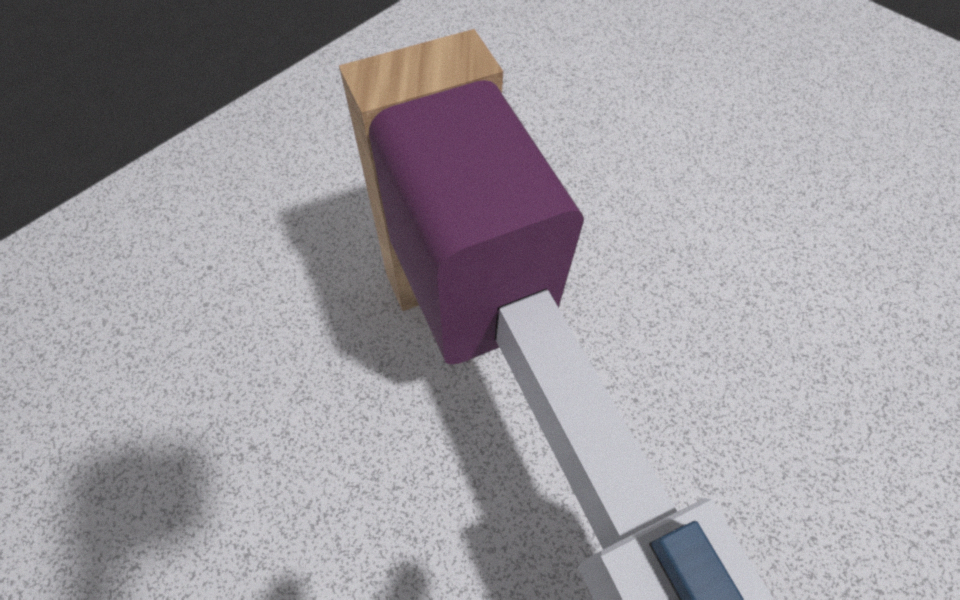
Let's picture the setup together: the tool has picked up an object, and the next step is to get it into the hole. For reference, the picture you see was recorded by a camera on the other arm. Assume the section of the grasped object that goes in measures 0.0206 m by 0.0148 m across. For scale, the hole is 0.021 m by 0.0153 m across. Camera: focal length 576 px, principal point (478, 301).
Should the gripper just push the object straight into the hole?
Yes. It's lined up and straight, so push it straight in.
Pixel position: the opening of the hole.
(519, 315)
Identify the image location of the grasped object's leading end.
(520, 315)
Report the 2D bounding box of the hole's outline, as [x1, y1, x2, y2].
[494, 287, 547, 340]
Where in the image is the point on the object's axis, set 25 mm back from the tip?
(560, 389)
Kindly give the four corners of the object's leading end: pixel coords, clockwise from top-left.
(500, 307), (544, 290), (537, 322), (497, 338)
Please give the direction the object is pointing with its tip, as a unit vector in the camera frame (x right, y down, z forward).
[-0.41, -0.80, 0.44]
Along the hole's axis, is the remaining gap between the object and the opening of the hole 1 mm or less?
Yes
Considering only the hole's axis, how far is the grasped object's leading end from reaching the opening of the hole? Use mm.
0.2 mm
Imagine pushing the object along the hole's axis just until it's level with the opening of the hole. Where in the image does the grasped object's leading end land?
(519, 314)
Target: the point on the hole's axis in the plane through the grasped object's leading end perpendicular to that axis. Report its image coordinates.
(519, 315)
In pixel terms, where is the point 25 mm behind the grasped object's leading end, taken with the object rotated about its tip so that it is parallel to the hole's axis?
(560, 389)
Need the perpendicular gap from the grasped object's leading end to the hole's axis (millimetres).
0.2
